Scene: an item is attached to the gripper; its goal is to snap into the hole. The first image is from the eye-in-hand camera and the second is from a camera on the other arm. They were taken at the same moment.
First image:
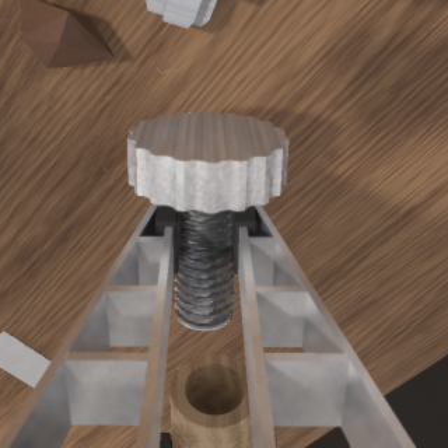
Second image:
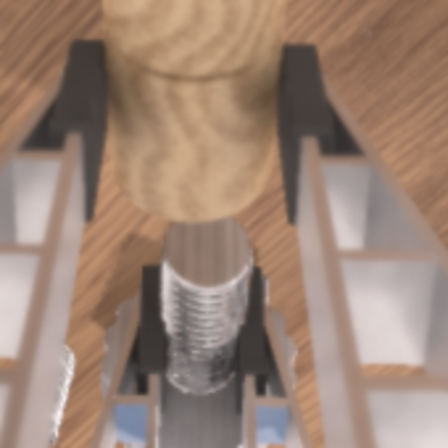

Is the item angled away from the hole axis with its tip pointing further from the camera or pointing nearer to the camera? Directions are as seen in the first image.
nearer
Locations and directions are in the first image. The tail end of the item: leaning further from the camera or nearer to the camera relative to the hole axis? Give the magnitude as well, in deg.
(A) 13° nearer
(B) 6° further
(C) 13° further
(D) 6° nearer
B
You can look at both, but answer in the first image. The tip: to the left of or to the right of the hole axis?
left
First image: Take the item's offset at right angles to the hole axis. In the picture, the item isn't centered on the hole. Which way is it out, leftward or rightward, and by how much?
Leftward, 3 mm
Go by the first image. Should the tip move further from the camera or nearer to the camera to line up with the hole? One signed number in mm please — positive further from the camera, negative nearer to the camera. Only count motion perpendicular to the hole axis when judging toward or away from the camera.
-2
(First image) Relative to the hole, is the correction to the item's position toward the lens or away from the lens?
Toward the lens
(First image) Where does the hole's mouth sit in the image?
(214, 388)
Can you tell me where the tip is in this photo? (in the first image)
(203, 312)
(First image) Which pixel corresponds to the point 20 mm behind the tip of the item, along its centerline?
(205, 245)
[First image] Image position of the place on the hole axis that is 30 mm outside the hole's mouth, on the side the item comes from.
(215, 302)
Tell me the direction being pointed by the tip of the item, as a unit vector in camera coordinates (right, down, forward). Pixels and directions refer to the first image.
[-0.02, 0.96, 0.27]
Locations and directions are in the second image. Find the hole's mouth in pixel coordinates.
(191, 158)
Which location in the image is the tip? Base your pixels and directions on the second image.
(207, 247)
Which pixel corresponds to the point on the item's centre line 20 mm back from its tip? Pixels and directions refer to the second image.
(203, 307)
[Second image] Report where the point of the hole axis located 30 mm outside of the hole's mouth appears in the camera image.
(189, 278)
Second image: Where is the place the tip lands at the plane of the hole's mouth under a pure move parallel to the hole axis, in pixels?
(210, 148)
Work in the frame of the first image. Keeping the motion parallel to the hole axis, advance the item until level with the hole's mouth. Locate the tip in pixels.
(204, 381)
